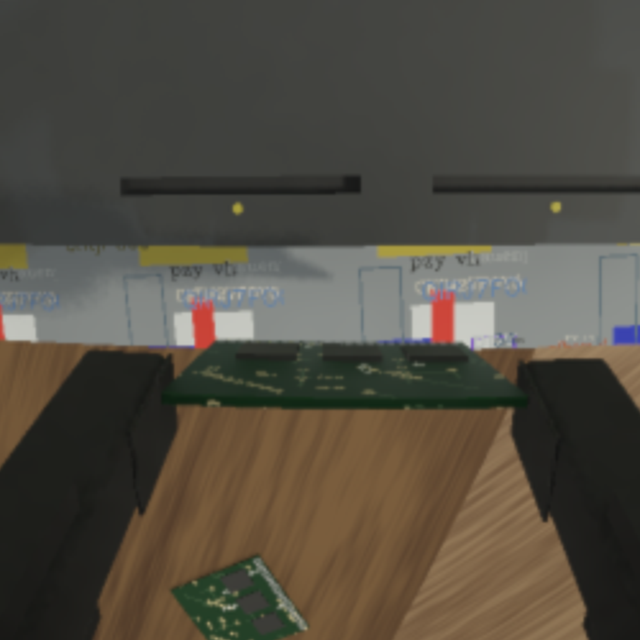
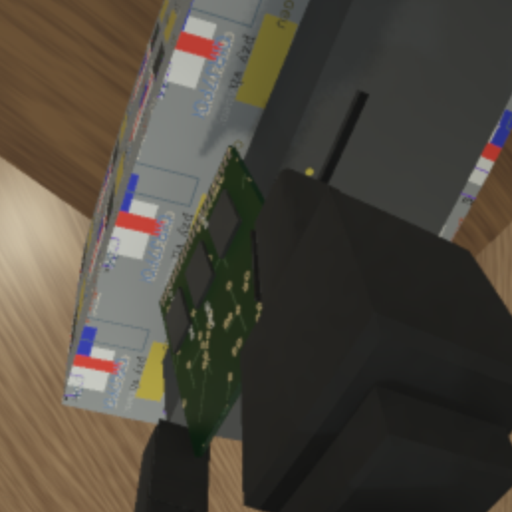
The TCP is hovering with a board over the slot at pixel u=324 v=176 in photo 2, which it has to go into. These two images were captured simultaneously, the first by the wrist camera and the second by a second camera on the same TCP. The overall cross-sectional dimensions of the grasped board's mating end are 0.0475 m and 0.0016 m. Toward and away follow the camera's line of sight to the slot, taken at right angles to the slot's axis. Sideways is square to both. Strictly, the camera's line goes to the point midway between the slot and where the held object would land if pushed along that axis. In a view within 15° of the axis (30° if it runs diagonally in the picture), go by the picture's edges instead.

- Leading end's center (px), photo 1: [339, 345]
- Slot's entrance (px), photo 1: [237, 185]
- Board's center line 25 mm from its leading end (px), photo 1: [341, 368]
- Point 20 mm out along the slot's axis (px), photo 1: [216, 194]
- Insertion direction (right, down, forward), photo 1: [0.03, -0.11, 0.99]
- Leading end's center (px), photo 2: [194, 229]
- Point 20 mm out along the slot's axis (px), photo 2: [347, 208]
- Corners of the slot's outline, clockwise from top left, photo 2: [357, 89], [369, 94], [293, 257], [281, 253]
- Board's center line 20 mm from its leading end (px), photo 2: [210, 278]
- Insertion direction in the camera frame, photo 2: [-0.11, -0.54, 0.83]
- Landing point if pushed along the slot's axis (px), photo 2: [191, 212]
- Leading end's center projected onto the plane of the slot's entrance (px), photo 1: [342, 332]
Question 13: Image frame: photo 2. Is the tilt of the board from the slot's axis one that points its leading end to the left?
Yes
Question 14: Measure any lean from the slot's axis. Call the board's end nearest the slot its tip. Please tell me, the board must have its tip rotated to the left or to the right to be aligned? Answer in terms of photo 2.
To the right.
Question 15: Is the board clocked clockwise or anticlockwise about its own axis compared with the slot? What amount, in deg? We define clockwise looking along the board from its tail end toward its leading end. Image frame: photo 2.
1° clockwise
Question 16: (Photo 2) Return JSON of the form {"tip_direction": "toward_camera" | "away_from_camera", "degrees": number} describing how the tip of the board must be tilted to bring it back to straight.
{"tip_direction": "away_from_camera", "degrees": 8}
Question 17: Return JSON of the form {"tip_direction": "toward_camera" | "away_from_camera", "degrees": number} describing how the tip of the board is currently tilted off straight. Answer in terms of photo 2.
{"tip_direction": "toward_camera", "degrees": 8}
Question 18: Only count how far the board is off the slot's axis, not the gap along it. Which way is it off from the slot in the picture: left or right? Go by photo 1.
Right
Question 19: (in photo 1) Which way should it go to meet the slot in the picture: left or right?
Left
